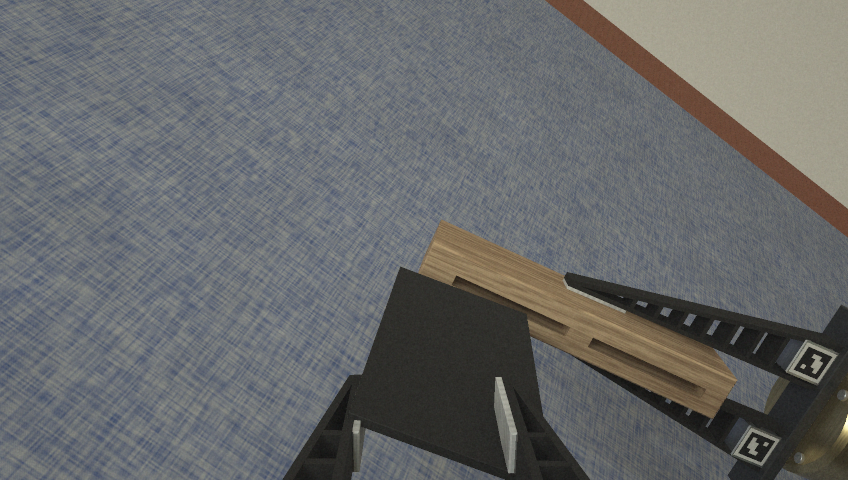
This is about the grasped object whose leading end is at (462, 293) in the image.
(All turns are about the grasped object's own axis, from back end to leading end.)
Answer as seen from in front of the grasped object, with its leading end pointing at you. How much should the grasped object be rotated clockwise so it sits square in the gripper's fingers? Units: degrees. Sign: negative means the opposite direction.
19
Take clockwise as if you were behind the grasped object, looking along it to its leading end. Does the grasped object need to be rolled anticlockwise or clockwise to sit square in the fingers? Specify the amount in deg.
19 degrees anticlockwise
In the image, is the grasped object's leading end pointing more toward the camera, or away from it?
away
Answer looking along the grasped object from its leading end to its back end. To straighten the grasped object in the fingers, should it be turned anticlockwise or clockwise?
clockwise
